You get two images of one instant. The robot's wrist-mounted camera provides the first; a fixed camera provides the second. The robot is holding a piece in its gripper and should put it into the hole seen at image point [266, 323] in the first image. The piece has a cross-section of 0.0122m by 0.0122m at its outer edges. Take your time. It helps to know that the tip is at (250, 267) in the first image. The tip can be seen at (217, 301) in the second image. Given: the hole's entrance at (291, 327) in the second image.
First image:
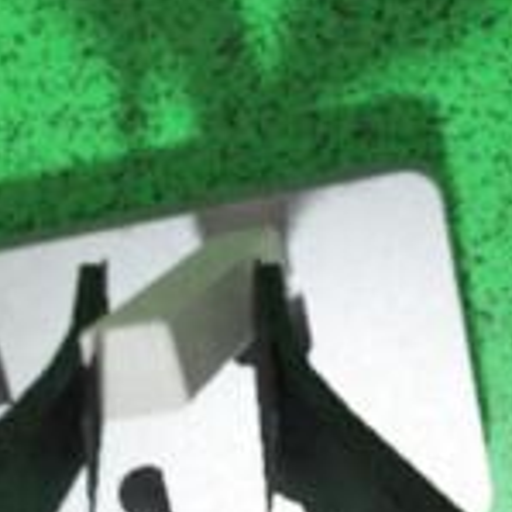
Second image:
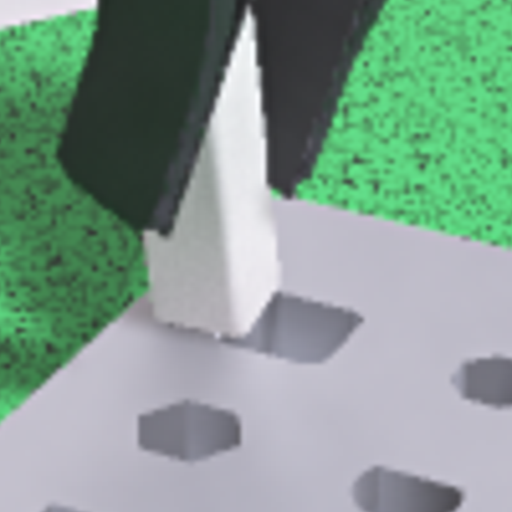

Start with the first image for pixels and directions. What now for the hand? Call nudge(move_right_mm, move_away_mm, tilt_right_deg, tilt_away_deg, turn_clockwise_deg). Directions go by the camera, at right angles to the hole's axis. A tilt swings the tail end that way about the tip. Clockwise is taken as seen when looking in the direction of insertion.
nudge(5.6, 7.8, 9, -6, 3)
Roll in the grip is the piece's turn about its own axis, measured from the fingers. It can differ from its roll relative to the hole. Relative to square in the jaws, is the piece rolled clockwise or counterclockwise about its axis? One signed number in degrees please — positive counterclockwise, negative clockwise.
16
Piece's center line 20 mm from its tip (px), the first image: (209, 304)
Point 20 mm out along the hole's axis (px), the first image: (252, 361)
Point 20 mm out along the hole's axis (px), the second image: (293, 176)
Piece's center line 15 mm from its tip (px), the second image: (205, 201)
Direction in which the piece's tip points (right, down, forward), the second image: [0.12, 0.79, 0.60]
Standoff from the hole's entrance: 1 mm
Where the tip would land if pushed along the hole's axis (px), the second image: (217, 310)
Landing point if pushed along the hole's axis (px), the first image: (251, 265)
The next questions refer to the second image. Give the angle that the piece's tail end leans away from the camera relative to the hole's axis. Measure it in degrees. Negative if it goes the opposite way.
-10
